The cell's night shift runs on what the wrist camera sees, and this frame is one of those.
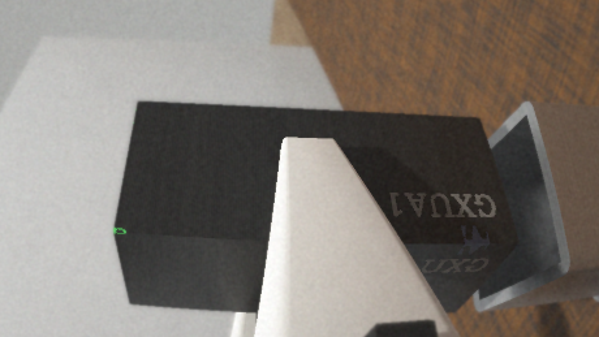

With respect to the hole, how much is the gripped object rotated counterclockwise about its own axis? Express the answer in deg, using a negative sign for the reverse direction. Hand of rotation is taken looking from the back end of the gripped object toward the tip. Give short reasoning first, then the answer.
Across its tip, its midline runs from (456, 162) to (485, 281)
Matched to the hole, that would run from (461, 154) to (477, 287)
So it's rolled about 13° counterclockwise
So: 13
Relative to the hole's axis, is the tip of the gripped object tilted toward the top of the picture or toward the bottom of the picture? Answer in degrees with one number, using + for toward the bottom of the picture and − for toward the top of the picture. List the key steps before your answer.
Tip at (470, 218)
50 mm back along its center line: (278, 214)
If it were straight, that would be at (281, 219)
The difference has a component of 4.7 px toward the top of the picture
At about 4.3 px/mm, that's 4.7 / 4.3 = 1.1 mm
Its back end leans asin(1.1 / 50) = 1° that way, so its tip points toward the bottom of the picture
So: 1
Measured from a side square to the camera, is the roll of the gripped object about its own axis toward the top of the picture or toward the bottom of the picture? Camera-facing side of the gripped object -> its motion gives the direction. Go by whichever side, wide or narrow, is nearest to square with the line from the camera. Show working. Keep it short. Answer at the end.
Across its tip, its midline runs from (456, 162) to (485, 281)
Square to the camera, that would run from (471, 147) to (466, 289)
So it's rolled about 33° toward the top of the picture
So: up
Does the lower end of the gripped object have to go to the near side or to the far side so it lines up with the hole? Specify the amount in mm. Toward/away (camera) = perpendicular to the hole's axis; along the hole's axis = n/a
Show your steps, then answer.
Tip at (470, 218), hole at (504, 213)
Gap along the axis ≈ 11.2 mm
Pushed straight in, it lands at (505, 217)
Its miss has a component of 0.7 px to the near side
Scale that way ≈ 2.09 px/mm
Offset = 0.7 / 2.09 = 0.3 mm
So: far side, 0.3 mm
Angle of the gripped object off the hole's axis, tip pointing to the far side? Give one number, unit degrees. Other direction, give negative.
-5
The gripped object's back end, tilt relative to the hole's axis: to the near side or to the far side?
far side
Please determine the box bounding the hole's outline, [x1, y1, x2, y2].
[460, 114, 561, 300]
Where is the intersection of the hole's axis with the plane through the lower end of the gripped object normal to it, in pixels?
(470, 214)
